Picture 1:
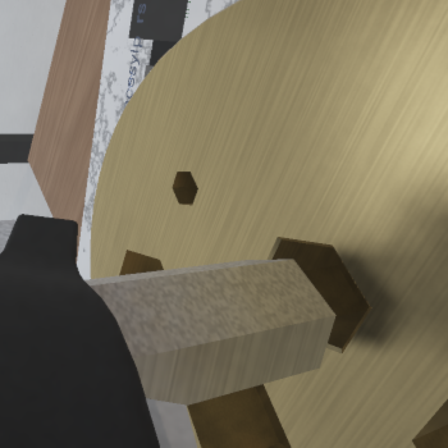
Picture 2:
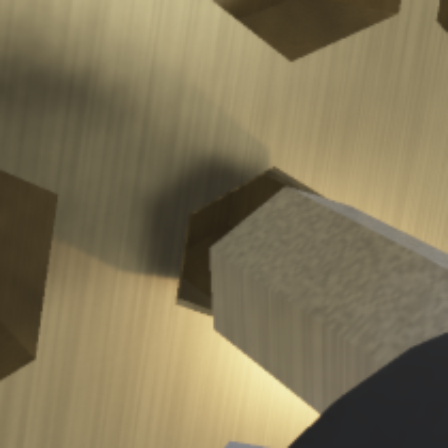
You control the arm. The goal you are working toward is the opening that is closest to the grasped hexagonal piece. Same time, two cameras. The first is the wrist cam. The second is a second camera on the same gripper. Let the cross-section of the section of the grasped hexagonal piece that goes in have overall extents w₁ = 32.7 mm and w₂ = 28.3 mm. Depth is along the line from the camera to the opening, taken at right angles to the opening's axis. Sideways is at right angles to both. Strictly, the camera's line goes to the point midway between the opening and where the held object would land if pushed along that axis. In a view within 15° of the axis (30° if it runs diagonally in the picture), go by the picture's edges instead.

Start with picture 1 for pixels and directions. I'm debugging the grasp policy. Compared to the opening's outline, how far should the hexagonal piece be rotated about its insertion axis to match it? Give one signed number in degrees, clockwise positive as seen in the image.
11°
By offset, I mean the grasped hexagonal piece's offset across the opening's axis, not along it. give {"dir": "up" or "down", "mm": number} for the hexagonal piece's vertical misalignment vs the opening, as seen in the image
{"dir": "down", "mm": 3.3}
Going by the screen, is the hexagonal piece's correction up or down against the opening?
The correction is up on the screen.
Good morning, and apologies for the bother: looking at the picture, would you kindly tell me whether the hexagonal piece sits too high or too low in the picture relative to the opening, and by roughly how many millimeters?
Too low, by 3.3 mm
